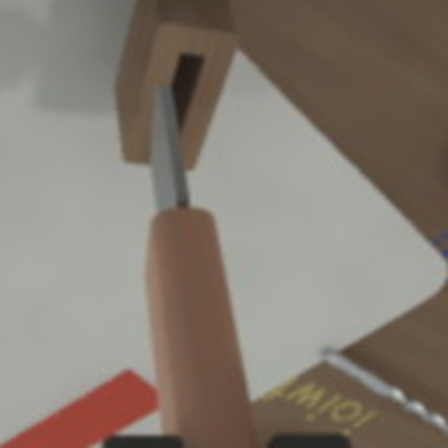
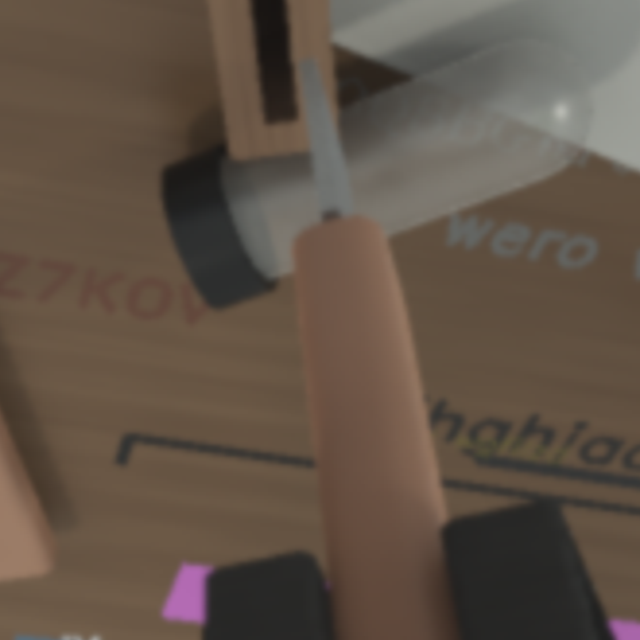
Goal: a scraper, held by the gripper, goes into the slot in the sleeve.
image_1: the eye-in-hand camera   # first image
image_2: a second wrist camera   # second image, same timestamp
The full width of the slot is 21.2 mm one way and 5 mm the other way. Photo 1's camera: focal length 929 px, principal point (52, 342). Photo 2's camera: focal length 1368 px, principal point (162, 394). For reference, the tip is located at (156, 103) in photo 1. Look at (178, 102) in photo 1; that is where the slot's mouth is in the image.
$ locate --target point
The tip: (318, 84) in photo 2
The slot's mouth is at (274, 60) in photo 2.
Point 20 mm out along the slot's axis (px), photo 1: (190, 162)
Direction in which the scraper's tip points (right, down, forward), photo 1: [-0.02, -0.76, 0.65]
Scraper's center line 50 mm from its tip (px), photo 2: (357, 334)
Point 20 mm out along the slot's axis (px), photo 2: (285, 149)
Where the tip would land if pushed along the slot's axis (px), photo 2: (315, 65)
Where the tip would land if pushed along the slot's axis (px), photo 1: (154, 90)
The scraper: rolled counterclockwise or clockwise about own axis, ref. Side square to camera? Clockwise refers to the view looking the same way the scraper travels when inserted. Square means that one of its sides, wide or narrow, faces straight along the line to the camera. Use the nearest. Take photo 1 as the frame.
Clockwise
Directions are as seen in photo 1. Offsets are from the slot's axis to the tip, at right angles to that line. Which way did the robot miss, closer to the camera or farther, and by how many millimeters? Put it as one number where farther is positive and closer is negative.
-4 mm
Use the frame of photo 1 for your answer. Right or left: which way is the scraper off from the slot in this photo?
It's off to the left.
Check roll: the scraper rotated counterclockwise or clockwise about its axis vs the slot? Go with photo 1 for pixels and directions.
Counterclockwise
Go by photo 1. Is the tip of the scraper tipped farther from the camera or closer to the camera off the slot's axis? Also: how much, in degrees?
Closer, 2°
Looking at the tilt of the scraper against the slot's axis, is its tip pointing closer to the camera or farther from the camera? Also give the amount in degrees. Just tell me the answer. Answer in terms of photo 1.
Closer, 2°
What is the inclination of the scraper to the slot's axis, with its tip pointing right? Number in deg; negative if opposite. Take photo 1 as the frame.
1
